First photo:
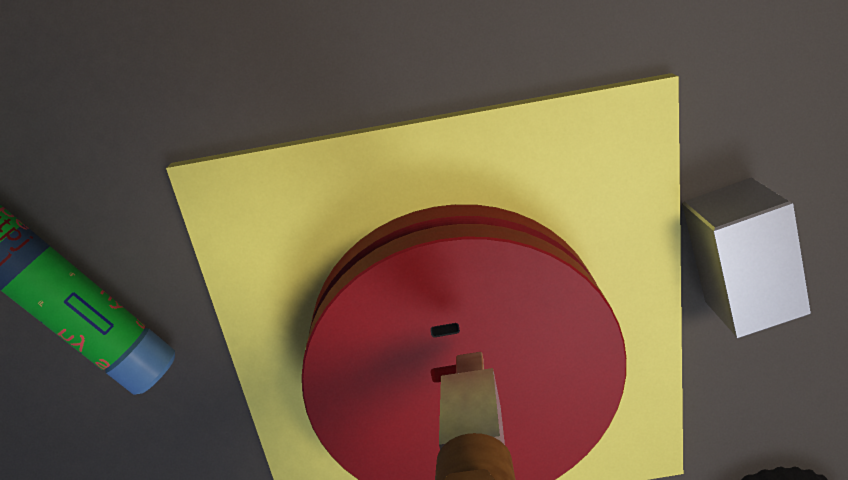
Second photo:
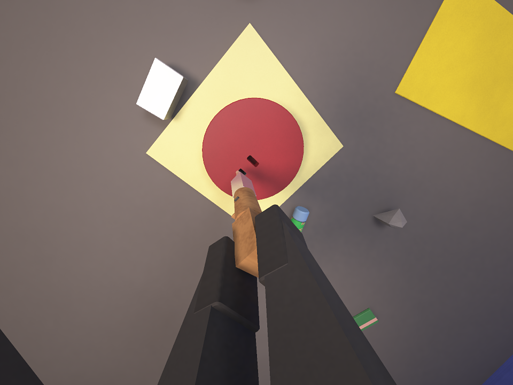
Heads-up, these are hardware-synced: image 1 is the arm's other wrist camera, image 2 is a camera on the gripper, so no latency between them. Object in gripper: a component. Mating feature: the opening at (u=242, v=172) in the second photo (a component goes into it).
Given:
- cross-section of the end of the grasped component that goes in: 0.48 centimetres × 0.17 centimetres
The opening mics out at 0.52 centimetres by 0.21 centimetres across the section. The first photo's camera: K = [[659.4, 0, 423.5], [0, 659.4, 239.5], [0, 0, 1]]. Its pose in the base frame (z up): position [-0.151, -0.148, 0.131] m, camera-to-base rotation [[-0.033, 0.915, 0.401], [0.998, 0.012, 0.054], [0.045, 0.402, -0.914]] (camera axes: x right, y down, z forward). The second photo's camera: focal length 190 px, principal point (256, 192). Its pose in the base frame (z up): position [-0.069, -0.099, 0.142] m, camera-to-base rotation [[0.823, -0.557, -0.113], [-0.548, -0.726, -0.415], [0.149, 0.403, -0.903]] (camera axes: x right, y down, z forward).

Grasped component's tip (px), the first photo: (469, 357)
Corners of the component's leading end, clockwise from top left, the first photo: (455, 355), (481, 351), (483, 359), (457, 363)
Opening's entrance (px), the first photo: (445, 330)
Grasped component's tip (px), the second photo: (239, 173)
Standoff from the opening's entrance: 10.3 mm
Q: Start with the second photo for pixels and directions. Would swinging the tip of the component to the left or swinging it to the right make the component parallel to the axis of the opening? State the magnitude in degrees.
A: 0°
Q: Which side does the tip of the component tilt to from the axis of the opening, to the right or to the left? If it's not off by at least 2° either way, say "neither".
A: neither
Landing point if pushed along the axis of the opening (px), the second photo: (238, 168)
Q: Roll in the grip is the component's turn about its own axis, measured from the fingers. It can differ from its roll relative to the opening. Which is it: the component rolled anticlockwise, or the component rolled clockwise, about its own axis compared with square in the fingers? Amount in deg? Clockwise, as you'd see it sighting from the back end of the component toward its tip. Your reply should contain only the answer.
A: Anticlockwise, 9°
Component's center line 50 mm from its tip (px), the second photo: (251, 225)
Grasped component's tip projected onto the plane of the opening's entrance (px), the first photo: (463, 327)
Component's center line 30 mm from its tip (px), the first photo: (474, 472)
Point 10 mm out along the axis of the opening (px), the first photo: (449, 359)
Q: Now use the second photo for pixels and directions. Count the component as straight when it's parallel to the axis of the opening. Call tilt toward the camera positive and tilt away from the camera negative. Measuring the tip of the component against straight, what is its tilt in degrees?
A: +5°
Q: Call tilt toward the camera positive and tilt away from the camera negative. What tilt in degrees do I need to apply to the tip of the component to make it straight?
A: -5°
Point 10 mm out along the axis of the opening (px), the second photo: (243, 177)
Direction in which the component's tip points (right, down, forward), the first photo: [0.04, -0.37, 0.93]
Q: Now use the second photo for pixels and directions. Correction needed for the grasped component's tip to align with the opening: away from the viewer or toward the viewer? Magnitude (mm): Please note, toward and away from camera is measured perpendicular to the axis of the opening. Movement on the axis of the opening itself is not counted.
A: Away, 3.1 mm
